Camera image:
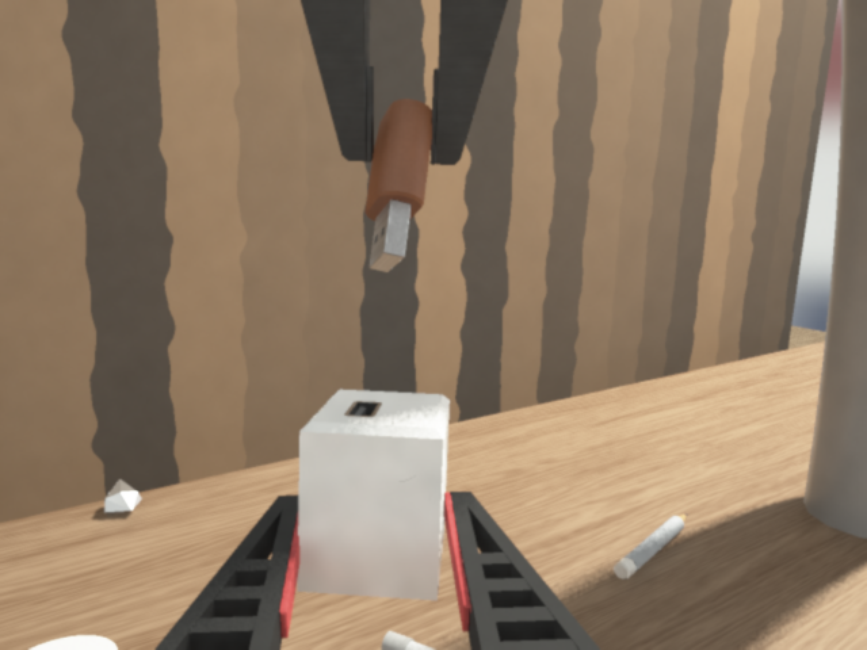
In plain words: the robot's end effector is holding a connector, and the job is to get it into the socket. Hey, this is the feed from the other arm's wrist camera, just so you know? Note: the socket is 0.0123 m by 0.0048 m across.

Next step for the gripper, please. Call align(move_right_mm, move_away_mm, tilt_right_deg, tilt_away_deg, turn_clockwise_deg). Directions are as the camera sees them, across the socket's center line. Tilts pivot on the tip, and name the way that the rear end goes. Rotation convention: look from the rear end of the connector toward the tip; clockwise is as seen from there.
align(-3.9, -1.7, -6, -20, 22)
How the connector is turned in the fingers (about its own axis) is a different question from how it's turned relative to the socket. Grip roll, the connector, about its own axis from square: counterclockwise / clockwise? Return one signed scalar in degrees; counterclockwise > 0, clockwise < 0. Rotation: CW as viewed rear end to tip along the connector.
22.2
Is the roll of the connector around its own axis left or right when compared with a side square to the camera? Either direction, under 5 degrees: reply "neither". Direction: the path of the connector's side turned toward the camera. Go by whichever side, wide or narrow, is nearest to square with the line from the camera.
Right
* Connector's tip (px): (386,263)
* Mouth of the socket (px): (363,408)
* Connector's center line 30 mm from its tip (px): (403,135)
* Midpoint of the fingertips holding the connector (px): (401,162)
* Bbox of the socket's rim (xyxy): [347, 401, 378, 416]
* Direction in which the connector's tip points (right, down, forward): [-0.11, 0.97, -0.23]
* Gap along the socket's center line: 31.2 mm
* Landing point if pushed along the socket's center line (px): (381,407)
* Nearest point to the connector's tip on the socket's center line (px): (367,262)
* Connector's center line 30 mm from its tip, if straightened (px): (390,117)
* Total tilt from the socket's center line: 20.7 degrees
